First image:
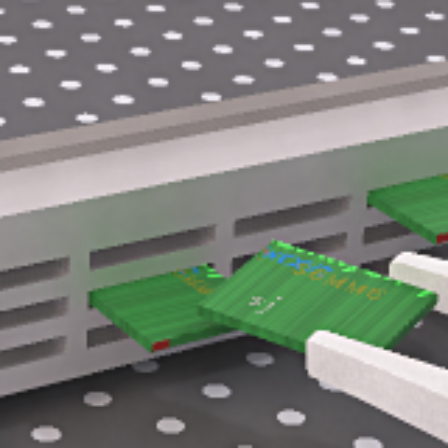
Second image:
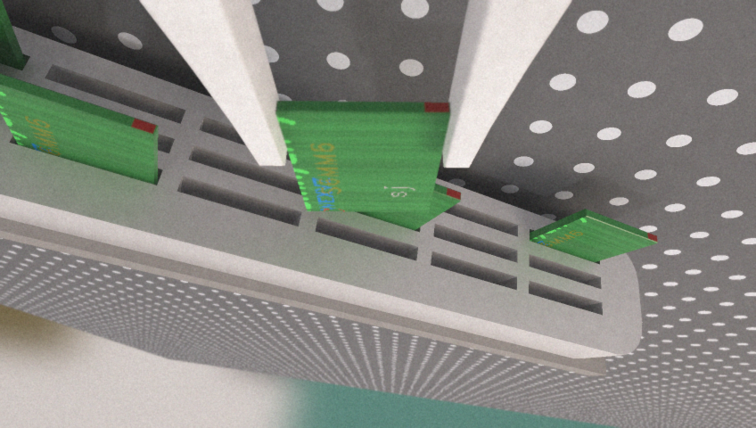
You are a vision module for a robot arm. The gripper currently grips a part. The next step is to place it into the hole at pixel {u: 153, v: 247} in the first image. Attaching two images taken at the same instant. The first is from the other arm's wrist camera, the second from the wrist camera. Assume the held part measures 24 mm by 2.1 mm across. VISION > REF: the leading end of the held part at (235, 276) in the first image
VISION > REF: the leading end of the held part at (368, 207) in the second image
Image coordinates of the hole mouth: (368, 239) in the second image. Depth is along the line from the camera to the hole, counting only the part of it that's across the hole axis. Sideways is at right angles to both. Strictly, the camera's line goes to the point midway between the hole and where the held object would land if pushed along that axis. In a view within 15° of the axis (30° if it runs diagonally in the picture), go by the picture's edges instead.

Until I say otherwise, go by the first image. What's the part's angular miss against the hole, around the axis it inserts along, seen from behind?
7 degrees counterclockwise

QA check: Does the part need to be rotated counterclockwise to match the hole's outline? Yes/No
No

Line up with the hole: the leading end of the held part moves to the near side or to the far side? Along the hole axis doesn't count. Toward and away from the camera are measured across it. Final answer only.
Near side

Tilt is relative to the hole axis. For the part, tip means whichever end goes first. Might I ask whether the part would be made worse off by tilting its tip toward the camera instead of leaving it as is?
Yes

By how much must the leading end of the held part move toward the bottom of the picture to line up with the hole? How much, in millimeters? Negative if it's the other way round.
4.2

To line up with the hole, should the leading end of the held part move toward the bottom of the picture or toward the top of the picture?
Down

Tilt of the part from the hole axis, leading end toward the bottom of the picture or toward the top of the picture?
Down
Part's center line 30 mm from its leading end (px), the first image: (392, 329)
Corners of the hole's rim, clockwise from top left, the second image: (318, 216), (418, 246), (416, 261), (315, 231)
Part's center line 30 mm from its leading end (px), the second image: (363, 115)
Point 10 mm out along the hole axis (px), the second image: (387, 226)
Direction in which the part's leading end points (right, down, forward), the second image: [0.00, 0.42, 0.91]
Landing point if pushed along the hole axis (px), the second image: (342, 230)
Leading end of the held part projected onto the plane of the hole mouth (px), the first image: (186, 241)

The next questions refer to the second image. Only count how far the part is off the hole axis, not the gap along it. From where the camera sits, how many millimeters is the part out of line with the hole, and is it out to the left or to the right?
6.6 mm, to the left

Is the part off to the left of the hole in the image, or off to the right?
It's off to the left.
